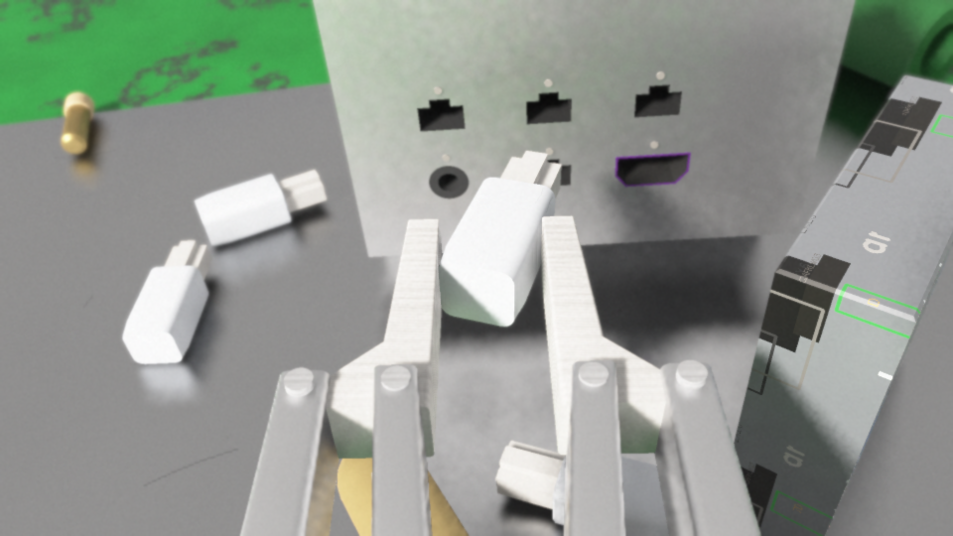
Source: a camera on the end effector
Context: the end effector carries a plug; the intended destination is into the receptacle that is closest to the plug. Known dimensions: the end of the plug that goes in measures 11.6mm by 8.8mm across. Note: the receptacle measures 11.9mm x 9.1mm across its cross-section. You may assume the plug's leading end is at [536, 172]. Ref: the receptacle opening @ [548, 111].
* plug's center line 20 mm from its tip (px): [512, 221]
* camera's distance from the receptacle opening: 21.1 cm
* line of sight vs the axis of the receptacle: 31°
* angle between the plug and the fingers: 18°
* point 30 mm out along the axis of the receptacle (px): [557, 177]
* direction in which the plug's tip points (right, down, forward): [0.31, -0.61, 0.73]
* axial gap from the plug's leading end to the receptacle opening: 31.9 mm
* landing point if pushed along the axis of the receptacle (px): [529, 102]
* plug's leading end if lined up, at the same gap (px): [558, 182]
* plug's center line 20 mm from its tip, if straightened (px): [541, 226]
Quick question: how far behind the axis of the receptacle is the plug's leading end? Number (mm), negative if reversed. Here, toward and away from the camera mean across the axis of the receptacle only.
-3.5
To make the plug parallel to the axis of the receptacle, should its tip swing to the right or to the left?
left
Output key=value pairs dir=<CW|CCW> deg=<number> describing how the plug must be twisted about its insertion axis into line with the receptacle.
dir=CCW deg=3
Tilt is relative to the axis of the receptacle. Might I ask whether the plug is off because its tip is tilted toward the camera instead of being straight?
No
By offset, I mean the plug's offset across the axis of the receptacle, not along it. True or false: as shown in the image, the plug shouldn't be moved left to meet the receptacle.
True
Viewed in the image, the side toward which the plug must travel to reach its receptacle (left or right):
Right
